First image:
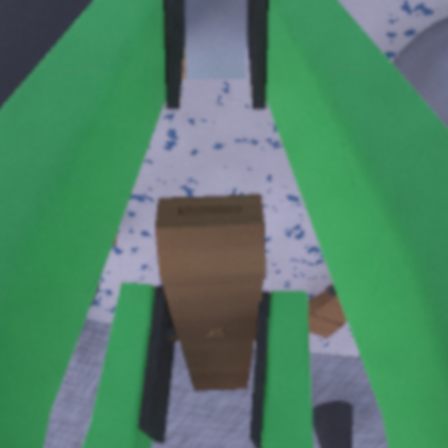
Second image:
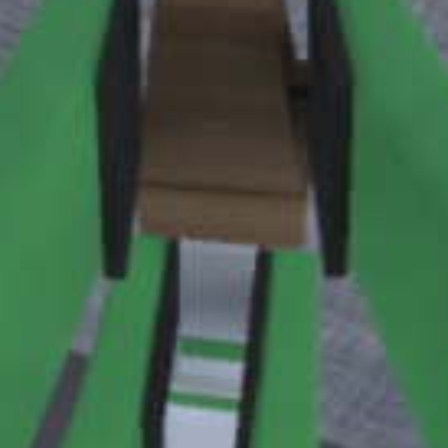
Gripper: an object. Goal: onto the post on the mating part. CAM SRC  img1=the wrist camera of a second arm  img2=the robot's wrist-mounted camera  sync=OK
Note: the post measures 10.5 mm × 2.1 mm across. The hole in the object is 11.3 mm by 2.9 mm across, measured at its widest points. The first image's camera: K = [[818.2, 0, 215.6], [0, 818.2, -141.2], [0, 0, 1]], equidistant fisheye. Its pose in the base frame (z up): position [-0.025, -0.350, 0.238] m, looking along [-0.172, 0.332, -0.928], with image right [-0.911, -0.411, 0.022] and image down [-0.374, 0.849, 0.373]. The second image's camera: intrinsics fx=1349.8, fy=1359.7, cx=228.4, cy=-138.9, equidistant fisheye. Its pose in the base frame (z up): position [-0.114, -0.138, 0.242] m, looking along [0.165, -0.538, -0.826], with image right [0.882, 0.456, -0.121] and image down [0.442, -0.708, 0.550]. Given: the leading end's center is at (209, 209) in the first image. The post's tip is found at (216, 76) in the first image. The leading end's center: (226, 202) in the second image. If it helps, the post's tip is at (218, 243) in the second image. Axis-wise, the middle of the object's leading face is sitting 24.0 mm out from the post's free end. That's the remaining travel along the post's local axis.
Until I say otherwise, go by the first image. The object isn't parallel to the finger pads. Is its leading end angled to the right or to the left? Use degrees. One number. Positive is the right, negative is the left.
-1
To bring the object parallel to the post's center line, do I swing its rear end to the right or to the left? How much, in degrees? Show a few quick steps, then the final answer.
Leading end at (209, 209)
30 mm back along its center line: (217, 333)
If it were straight, that would be at (210, 333)
The difference has a component of 7.4 px to the right
At about 5.14 px/mm, that's 7.4 / 5.14 = 1.4 mm
Its rear end leans asin(1.4 / 30) = 3° that way, so its leading end points to the left
Answer: left, 3°
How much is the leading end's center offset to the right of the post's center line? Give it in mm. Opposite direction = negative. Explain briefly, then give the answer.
Leading end at (209, 209), post at (216, 76)
Gap along the axis ≈ 24.0 mm
Pushed straight on, it lands at (209, 90)
Its miss has a component of 6.8 px to the left
Scale that way ≈ 5.83 px/mm
Offset = 6.8 / 5.83 = 1.2 mm
Answer: -1.2
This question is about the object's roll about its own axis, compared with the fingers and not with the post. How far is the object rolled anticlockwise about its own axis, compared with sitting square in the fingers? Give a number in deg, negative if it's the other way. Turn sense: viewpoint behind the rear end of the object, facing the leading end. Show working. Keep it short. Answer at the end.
Across its leading end, its midline runs from (155, 211) to (263, 207)
Square in the fingers, that would run from (156, 208) to (263, 210)
So it's rolled about 7° clockwise
Answer: -7
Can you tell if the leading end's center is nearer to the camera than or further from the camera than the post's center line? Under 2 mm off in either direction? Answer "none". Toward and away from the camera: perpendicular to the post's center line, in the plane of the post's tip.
nearer
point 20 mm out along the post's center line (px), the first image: (216, 175)
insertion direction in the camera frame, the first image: [0.00, -0.99, -0.13]
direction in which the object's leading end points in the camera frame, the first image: [-0.05, -0.99, -0.13]
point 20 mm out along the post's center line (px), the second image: (221, 174)
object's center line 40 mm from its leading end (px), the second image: (216, 5)
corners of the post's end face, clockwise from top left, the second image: (181, 232), (257, 241), (255, 255), (179, 246)
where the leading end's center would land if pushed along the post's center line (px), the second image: (221, 284)
